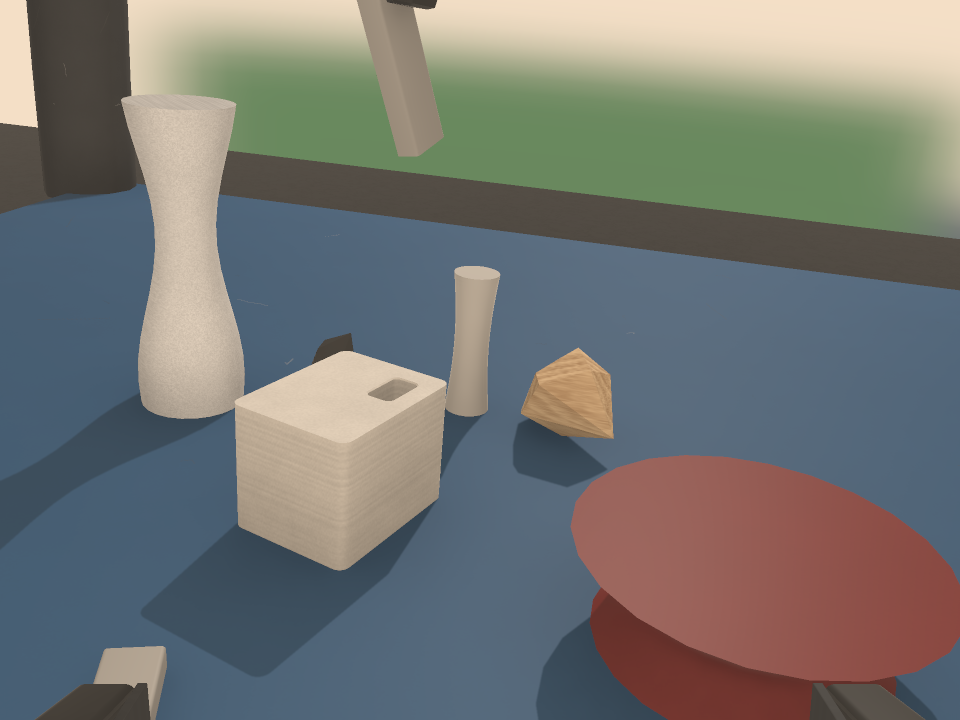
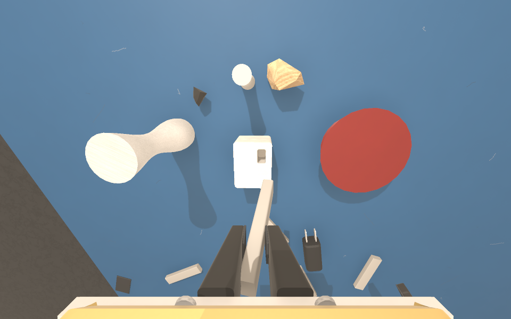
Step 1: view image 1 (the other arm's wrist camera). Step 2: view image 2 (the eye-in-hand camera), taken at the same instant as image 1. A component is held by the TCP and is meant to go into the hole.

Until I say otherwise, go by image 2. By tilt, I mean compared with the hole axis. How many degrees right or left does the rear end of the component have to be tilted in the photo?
9° right.
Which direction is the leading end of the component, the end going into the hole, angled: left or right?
right
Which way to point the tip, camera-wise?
Away from the camera.
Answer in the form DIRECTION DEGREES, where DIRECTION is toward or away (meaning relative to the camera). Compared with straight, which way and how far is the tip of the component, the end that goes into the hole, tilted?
toward 17
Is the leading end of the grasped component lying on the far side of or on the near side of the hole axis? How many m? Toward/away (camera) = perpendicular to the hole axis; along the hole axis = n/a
far side, 0.0002 m
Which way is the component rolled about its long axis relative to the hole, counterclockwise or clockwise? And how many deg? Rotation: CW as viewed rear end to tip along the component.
0 deg
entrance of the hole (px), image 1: (392, 388)
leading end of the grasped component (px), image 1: (421, 146)
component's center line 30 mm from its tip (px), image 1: (392, 31)
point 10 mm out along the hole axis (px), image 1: (394, 358)
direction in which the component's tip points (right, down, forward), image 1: [0.20, 0.82, 0.53]
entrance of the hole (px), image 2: (261, 156)
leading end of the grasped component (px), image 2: (268, 187)
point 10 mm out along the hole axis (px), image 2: (261, 159)
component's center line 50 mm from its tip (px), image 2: (252, 261)
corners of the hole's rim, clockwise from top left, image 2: (257, 149), (265, 149), (265, 163), (257, 163)
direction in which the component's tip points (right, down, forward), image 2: [0.20, -0.56, 0.81]
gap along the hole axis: 0.0728 m
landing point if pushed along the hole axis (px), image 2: (266, 156)
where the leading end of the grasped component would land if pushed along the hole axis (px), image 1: (408, 394)
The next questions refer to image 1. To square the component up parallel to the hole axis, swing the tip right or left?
left
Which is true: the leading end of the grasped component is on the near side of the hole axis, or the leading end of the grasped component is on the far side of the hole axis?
near side
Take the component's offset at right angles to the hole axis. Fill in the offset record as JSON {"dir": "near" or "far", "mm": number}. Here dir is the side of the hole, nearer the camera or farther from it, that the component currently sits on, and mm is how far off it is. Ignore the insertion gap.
{"dir": "near", "mm": 3.3}
